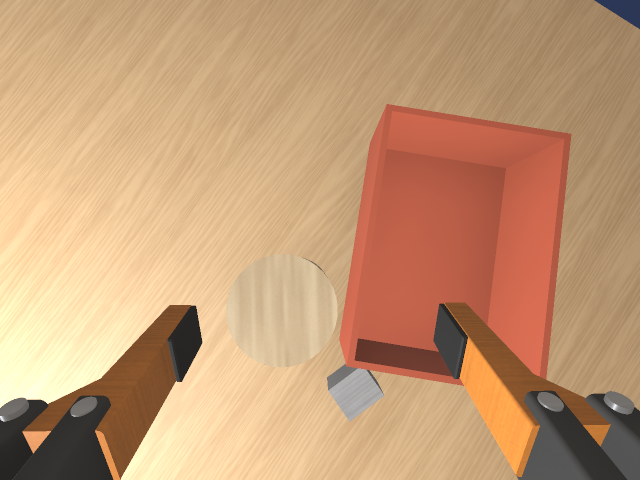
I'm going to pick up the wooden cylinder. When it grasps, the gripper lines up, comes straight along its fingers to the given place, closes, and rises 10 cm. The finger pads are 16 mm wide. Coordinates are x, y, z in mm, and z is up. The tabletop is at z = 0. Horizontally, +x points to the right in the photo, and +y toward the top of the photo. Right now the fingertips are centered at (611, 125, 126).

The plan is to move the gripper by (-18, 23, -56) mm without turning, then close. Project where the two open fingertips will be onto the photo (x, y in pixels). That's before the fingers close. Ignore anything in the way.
(208, 261) and (362, 260)

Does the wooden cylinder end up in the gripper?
Yes.
